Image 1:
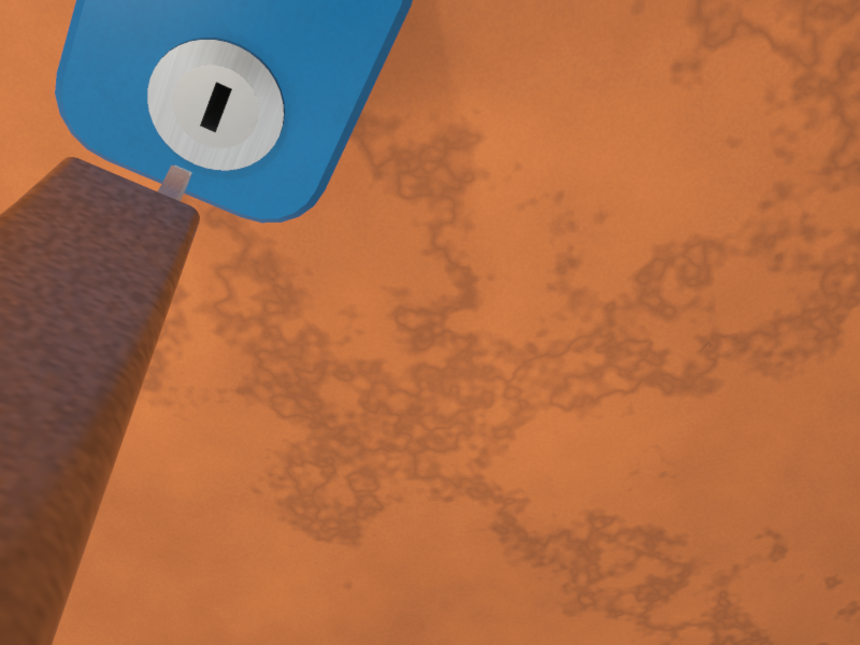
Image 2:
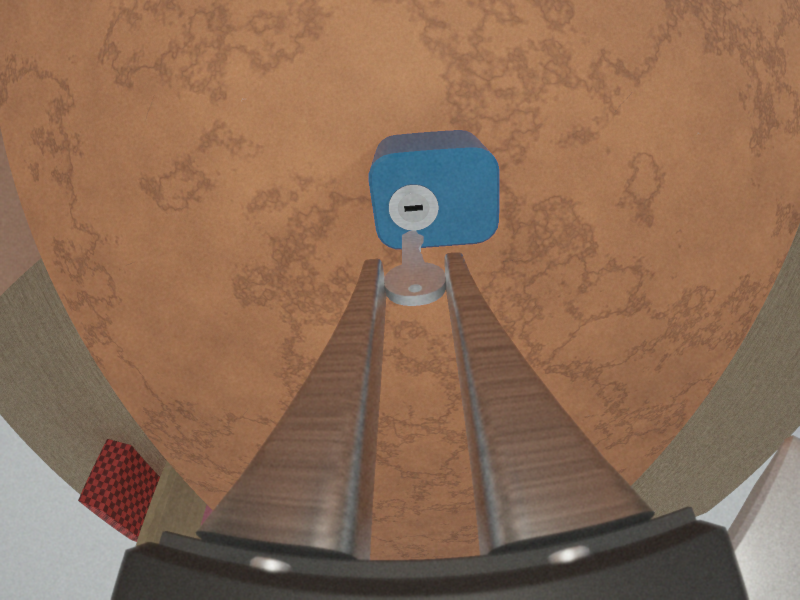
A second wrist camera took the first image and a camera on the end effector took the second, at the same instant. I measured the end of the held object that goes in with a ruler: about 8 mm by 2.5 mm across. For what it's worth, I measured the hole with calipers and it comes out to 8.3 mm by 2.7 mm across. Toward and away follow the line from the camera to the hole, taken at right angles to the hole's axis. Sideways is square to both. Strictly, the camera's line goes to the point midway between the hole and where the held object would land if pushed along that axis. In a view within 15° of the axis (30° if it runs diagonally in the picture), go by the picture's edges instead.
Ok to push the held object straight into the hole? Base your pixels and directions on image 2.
Not yet. Shift the held object 1 mm to the right. Then slide it straight in.

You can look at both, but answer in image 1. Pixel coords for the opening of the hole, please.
(215, 107)

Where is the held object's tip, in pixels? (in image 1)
(180, 175)

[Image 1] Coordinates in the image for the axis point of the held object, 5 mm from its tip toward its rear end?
(172, 190)

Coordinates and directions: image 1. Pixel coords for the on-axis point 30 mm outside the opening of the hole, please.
(171, 184)

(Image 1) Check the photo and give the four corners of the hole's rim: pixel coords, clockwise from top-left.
(216, 81), (232, 88), (215, 132), (199, 125)

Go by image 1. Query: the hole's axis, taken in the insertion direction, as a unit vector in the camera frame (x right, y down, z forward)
[0.00, -0.54, 0.84]

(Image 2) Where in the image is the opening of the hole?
(413, 208)

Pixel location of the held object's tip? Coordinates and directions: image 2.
(413, 233)

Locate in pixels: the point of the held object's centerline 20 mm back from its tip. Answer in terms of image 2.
(414, 259)

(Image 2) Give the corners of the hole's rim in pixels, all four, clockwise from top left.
(404, 206), (422, 204), (423, 210), (404, 211)

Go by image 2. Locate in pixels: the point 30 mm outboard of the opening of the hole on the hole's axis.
(415, 238)

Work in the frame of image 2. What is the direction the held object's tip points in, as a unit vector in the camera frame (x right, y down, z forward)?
[0.01, -0.59, 0.81]

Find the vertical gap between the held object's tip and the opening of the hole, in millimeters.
25

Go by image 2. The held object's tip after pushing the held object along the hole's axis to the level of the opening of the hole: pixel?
(411, 209)

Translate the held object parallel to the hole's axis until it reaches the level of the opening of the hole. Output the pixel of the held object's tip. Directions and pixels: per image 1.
(216, 112)

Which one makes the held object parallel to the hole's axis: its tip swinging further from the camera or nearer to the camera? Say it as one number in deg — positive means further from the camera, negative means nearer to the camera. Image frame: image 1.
0

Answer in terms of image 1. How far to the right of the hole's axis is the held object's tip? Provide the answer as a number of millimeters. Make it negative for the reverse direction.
1
